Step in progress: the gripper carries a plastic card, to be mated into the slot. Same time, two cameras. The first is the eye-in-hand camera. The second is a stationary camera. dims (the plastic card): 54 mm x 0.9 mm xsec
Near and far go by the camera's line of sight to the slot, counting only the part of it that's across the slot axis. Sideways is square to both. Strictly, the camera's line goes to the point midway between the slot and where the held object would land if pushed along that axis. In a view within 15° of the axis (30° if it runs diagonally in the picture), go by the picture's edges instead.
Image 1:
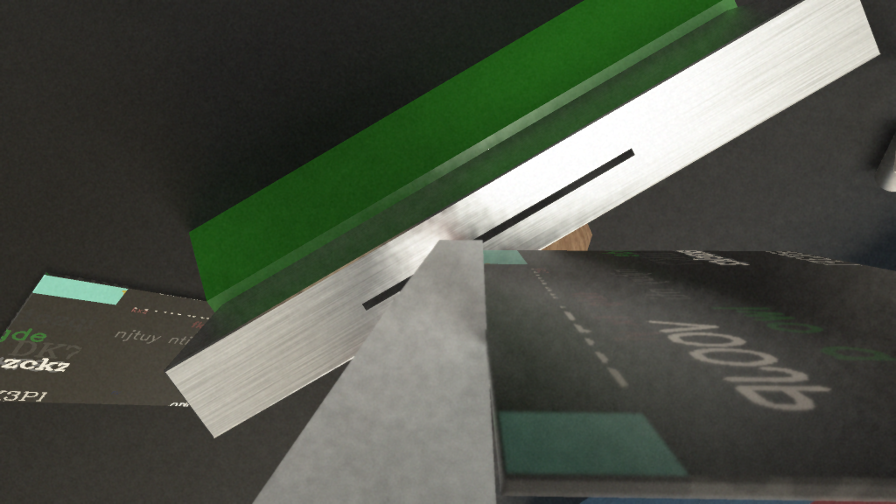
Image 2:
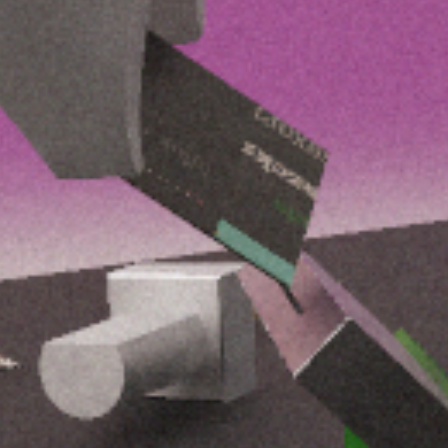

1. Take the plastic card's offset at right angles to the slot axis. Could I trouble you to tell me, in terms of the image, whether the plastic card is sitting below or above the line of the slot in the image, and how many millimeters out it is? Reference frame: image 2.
Above, 15 mm
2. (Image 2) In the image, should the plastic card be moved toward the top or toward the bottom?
Bottom
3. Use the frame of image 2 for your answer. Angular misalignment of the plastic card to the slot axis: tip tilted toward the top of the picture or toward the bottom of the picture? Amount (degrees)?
9° up
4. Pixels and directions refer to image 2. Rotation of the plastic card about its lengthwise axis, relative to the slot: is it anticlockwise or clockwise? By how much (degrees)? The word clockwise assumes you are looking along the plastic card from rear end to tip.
30° clockwise
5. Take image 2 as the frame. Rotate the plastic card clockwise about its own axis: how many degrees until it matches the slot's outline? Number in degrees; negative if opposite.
-30
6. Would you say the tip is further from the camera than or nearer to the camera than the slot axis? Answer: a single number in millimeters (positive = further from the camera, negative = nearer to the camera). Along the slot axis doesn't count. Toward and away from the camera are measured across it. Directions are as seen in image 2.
18
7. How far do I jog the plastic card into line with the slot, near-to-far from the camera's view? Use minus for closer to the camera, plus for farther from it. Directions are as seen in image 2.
-18 mm
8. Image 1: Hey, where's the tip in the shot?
(633, 253)
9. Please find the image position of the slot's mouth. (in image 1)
(498, 229)
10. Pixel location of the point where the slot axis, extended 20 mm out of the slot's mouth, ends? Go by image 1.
(521, 254)
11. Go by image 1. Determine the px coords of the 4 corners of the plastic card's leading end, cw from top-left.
(484, 250), (784, 250), (784, 256), (484, 255)
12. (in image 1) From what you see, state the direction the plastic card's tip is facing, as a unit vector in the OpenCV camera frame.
[0.03, -0.10, 0.99]
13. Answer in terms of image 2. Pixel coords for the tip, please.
(309, 218)
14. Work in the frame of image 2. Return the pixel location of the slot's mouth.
(288, 294)
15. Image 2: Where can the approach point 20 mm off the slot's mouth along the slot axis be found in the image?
(221, 231)
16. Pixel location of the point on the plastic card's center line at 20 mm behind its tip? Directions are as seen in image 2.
(235, 168)
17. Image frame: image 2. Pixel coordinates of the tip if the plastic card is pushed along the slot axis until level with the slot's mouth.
(325, 233)
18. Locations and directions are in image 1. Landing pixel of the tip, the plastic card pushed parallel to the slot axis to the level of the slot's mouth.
(622, 247)
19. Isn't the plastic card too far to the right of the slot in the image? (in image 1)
Yes
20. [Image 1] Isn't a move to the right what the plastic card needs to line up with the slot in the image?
No
